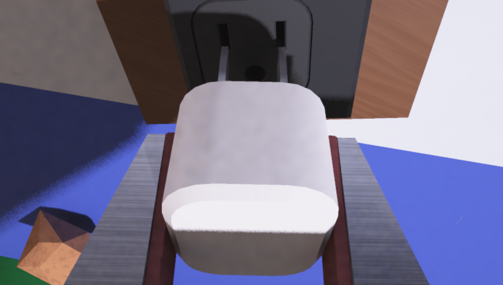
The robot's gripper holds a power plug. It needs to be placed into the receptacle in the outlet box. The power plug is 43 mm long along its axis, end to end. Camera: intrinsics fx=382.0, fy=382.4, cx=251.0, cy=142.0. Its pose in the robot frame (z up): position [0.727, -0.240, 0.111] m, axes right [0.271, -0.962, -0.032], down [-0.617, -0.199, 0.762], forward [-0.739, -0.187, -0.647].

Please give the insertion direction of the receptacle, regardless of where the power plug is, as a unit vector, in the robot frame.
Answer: [0.00, 0.00, -1.00]

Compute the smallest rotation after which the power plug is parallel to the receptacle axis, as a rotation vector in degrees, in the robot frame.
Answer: [-1, 1, 0]

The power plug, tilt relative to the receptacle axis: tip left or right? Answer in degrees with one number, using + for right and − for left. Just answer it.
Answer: -0.9

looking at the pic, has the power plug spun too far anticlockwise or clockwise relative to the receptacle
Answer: clockwise

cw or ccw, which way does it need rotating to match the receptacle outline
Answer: ccw

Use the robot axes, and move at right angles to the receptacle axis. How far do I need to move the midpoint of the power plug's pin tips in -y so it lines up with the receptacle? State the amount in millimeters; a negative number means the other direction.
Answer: -1

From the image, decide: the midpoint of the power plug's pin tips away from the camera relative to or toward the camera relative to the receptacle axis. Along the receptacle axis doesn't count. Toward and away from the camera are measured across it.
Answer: Away

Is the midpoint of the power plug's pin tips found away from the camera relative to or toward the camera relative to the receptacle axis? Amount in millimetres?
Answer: 3 mm away

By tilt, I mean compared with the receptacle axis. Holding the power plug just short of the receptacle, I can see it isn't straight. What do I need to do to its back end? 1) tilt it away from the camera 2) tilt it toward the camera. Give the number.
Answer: 2

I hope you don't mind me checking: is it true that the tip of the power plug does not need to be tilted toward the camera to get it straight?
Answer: Yes

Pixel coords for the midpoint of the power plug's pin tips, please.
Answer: (252, 74)

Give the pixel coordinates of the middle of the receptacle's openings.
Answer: (253, 55)

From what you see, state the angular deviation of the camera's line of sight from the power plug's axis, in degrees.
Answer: 41.3

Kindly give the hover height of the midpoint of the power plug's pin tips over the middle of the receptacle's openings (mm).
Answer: 3

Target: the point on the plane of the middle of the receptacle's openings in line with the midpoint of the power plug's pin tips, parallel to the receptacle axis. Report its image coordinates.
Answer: (253, 66)

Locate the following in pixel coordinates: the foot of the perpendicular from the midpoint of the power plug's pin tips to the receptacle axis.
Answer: (253, 62)

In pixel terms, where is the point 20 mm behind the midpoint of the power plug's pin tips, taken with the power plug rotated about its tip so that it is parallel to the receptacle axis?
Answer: (250, 137)
